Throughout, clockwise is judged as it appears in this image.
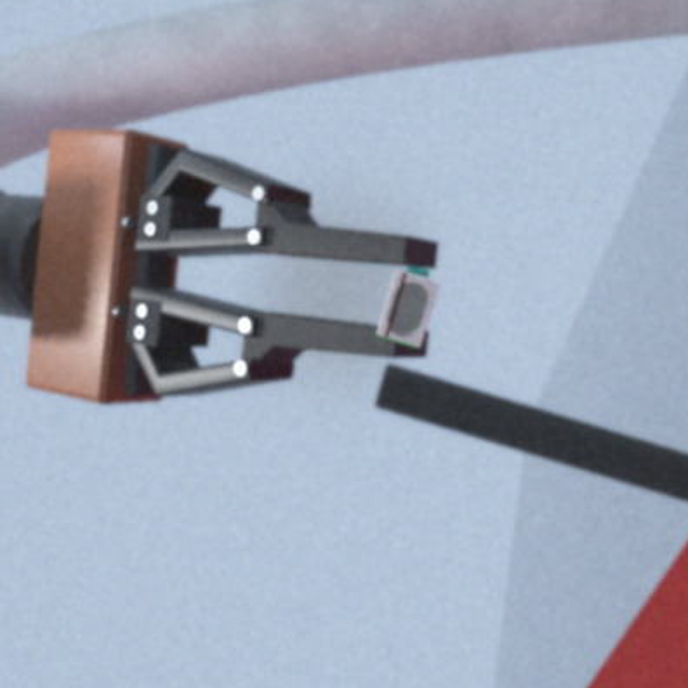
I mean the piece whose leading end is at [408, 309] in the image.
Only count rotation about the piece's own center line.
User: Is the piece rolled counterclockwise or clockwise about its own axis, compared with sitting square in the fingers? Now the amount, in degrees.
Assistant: 11 degrees clockwise
